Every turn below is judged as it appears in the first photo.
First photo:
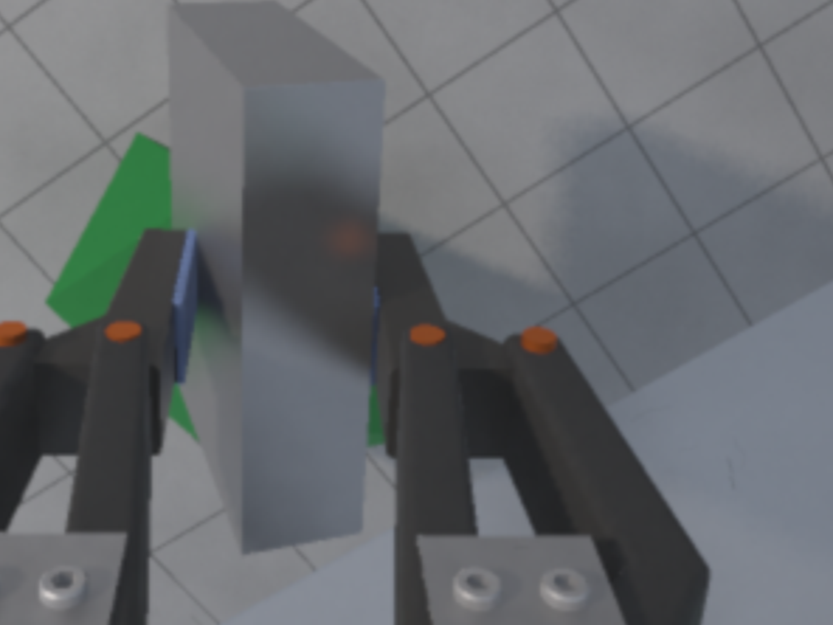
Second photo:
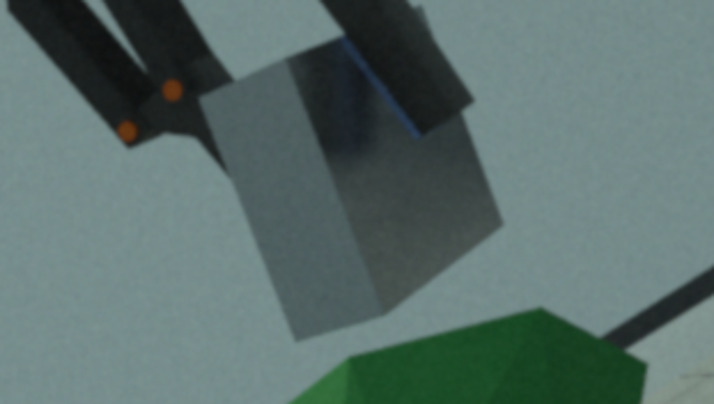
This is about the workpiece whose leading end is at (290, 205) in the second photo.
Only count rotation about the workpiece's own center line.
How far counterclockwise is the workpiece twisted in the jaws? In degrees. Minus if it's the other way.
+16
